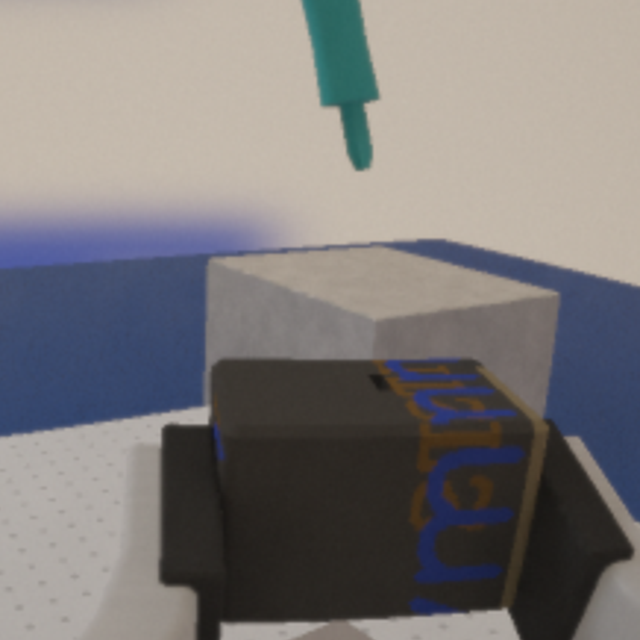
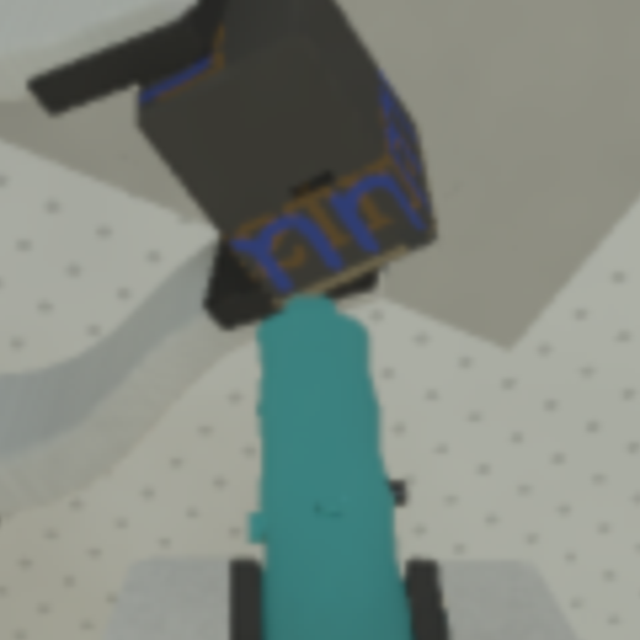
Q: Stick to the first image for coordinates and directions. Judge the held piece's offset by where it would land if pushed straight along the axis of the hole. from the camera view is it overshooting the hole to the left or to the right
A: to the left

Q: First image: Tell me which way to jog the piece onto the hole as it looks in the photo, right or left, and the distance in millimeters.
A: Right, 3.4 millimeters

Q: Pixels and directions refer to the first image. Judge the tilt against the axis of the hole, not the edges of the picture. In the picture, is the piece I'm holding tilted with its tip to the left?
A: No

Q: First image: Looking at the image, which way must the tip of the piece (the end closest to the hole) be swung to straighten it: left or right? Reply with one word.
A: left
